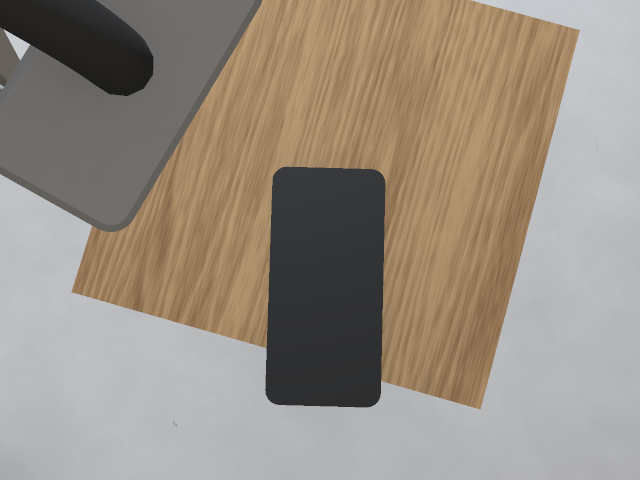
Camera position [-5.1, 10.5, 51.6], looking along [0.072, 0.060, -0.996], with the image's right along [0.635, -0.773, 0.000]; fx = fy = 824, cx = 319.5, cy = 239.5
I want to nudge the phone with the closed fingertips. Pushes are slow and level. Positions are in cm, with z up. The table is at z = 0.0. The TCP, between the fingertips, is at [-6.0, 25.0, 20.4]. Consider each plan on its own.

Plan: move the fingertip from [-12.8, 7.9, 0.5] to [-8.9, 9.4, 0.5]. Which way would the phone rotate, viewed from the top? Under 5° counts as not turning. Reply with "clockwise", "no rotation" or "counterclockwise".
no rotation

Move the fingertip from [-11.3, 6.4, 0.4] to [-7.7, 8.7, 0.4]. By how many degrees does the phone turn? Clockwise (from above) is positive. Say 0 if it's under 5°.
0

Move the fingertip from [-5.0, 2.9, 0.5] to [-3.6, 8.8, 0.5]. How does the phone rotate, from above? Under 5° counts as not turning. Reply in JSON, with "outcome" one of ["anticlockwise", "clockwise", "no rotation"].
{"outcome": "clockwise"}

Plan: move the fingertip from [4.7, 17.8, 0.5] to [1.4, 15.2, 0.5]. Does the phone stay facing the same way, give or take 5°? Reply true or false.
true

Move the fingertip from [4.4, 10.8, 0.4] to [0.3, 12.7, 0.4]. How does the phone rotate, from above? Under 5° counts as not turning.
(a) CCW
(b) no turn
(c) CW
a

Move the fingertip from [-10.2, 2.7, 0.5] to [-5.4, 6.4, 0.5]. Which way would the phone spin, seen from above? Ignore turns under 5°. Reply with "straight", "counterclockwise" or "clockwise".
counterclockwise

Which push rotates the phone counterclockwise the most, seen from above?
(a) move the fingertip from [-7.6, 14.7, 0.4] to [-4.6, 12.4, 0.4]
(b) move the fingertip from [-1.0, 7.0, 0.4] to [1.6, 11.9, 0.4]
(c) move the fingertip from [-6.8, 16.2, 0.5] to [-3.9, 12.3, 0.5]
(b)

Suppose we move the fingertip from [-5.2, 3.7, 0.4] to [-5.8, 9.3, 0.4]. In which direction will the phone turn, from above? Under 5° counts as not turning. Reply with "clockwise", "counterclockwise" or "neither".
clockwise

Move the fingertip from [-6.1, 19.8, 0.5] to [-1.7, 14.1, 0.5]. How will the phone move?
It slides, and turns clockwise by about 20° (seen from above).

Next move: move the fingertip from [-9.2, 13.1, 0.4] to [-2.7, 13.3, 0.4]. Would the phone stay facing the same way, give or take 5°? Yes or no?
No

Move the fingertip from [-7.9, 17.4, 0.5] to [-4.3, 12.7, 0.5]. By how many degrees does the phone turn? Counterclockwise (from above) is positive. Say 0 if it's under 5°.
0
